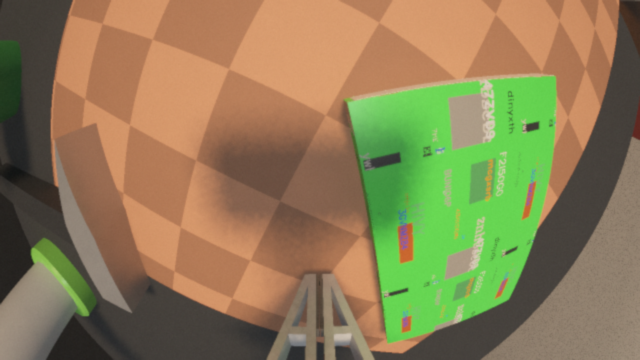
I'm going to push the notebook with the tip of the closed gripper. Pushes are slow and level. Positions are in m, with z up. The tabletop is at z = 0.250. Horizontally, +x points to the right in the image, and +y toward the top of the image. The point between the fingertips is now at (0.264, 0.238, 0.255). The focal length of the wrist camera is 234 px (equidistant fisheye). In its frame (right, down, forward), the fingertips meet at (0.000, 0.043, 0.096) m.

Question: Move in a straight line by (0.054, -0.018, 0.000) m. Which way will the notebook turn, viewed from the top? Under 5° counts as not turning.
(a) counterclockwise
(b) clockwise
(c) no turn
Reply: a

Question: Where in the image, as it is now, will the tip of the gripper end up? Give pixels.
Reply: (423, 293)

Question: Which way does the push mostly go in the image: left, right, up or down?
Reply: right

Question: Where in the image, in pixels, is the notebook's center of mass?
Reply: (468, 240)

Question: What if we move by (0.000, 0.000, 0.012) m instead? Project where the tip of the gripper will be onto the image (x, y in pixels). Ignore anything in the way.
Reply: (319, 300)

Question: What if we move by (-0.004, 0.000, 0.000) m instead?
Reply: (310, 278)

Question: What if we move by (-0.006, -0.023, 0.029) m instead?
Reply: (305, 358)

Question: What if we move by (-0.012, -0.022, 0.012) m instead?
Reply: (294, 325)
